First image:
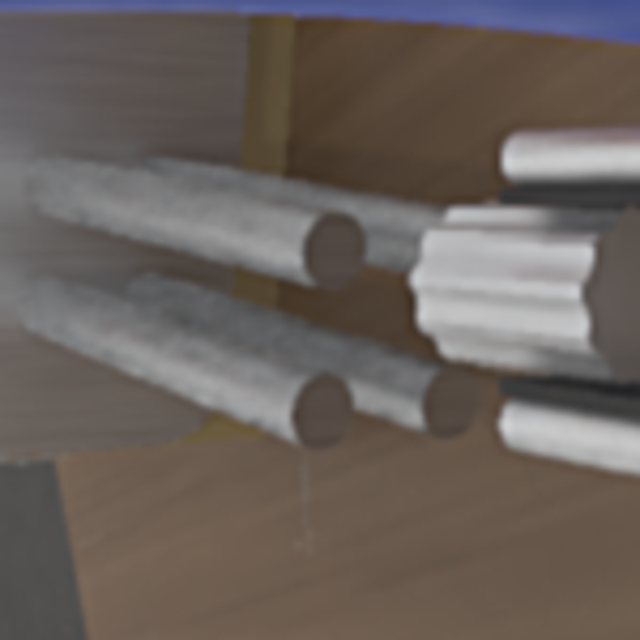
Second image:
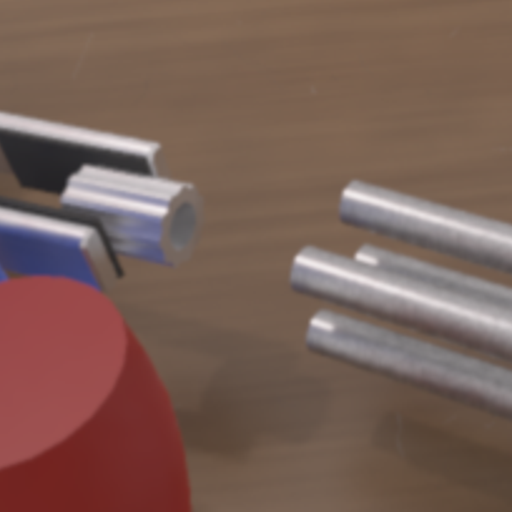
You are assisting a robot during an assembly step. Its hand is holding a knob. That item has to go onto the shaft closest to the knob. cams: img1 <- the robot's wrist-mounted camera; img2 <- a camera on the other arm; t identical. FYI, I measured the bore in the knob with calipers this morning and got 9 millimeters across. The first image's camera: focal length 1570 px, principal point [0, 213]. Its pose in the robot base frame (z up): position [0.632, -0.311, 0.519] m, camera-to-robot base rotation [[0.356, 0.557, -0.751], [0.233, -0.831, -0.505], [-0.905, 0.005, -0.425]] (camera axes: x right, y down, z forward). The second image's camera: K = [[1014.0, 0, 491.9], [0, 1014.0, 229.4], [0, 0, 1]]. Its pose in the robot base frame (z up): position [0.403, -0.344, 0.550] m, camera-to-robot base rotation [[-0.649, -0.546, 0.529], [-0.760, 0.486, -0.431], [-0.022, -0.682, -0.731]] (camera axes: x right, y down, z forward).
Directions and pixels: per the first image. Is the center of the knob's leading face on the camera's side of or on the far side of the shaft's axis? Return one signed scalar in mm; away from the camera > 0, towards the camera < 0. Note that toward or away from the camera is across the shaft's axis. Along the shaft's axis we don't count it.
-2.3
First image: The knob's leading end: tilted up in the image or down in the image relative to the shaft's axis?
Down
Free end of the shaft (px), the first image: [334, 250]
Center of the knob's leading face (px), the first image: [477, 283]
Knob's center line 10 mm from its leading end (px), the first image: [556, 289]
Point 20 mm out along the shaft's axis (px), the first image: [459, 279]
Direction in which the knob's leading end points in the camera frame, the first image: [-0.43, -0.01, 0.90]
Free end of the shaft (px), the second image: [303, 269]
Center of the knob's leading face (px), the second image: [183, 225]
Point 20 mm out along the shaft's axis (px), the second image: [209, 239]
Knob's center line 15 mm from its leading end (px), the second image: [111, 210]
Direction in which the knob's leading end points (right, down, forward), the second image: [0.96, 0.19, -0.21]
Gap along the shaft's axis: 24.9 mm
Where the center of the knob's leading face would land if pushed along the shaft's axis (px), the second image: [300, 262]
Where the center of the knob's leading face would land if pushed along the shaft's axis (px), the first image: [318, 246]
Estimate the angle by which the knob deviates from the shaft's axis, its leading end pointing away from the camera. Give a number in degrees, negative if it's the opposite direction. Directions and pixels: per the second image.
3
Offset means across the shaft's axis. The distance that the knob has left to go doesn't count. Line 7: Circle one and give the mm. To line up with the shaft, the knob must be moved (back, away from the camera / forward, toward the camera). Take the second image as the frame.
Back, away from the camera, 2.1 mm
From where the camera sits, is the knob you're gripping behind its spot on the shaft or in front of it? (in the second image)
In front
